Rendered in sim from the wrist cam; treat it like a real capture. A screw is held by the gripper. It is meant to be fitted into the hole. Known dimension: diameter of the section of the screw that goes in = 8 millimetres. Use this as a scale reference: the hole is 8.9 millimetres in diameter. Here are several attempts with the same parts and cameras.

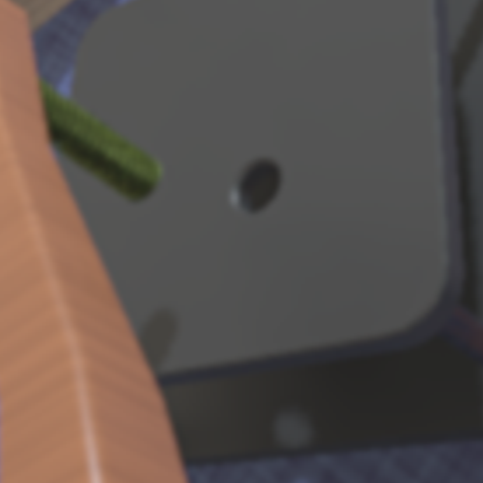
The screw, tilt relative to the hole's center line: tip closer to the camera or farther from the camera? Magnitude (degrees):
1° closer
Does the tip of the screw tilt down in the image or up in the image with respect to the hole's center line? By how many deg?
1° down
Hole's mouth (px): (256, 185)
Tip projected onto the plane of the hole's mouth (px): (214, 228)

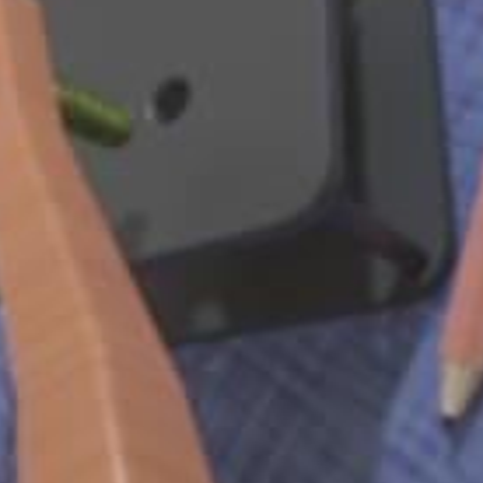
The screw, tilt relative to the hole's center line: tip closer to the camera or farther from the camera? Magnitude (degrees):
14° farther
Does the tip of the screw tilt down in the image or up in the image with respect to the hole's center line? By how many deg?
4° up
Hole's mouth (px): (168, 100)
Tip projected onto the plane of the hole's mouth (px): (164, 157)

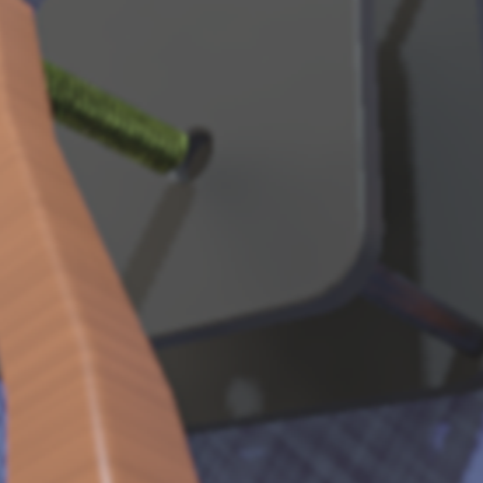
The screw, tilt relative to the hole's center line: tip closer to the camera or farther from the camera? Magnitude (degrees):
2° closer
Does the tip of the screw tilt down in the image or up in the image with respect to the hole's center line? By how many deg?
3° up
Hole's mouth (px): (190, 154)
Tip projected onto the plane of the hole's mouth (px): (193, 166)

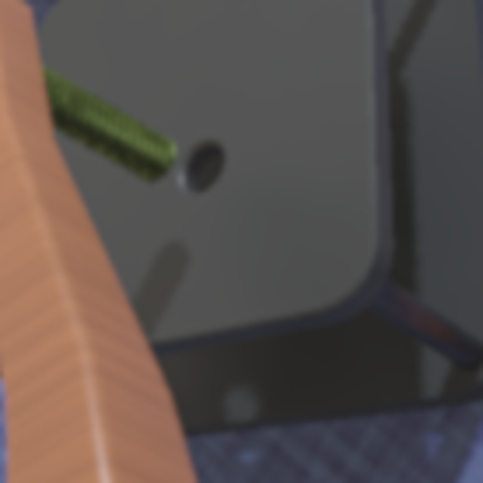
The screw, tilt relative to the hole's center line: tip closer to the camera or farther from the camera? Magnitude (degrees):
1° closer
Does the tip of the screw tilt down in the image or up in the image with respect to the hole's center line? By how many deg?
3° up
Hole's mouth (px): (201, 167)
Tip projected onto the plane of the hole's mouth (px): (207, 192)

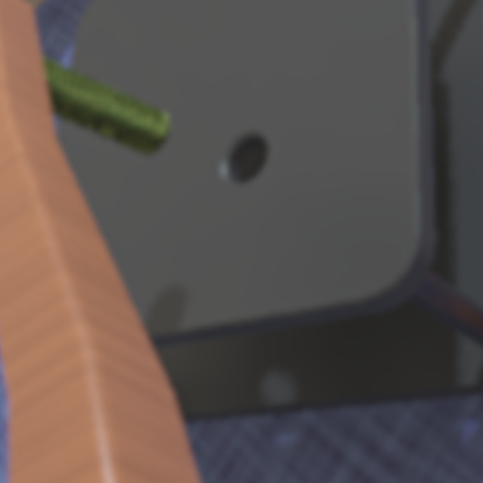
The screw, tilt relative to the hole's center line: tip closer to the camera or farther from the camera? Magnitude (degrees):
7° farther
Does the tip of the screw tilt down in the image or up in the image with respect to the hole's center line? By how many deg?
7° up
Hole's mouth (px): (244, 158)
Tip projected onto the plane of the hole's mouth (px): (233, 186)

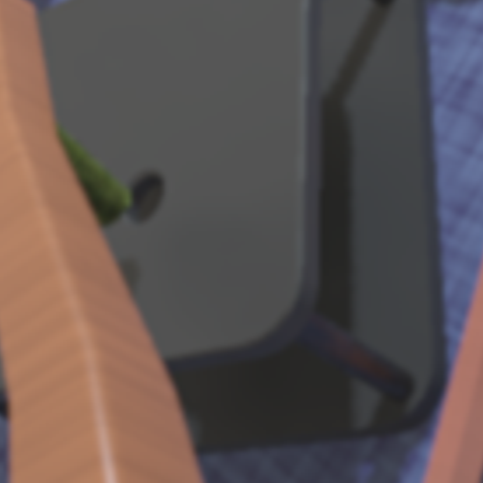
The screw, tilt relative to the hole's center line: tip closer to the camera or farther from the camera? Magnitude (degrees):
2° farther
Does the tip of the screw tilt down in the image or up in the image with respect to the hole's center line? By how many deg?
9° down
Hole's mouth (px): (141, 197)
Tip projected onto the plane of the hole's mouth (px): (148, 230)

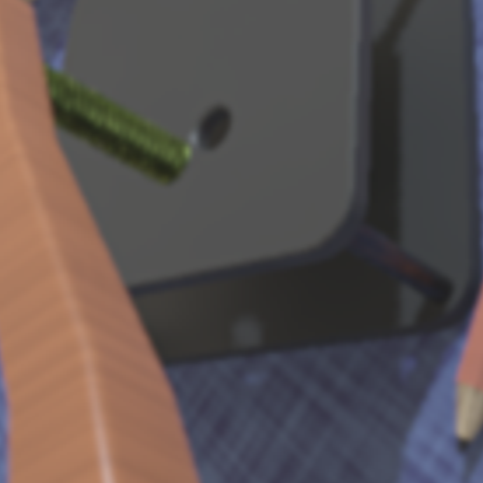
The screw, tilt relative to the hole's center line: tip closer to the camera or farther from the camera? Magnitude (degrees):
6° closer
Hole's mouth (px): (211, 128)
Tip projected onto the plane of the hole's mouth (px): (293, 235)

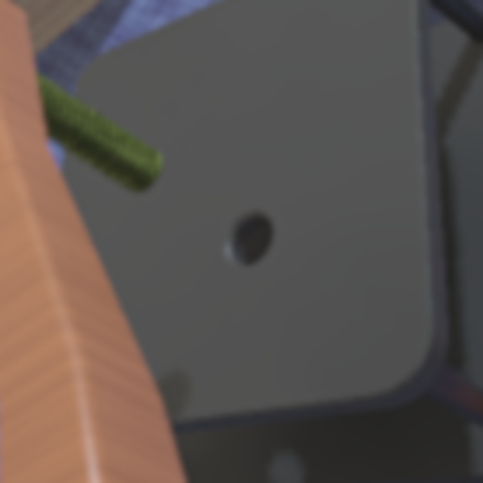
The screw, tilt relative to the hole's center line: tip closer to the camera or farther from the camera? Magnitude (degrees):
0°
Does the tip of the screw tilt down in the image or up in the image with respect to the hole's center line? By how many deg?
0°
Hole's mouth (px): (249, 238)
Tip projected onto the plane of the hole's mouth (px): (249, 238)
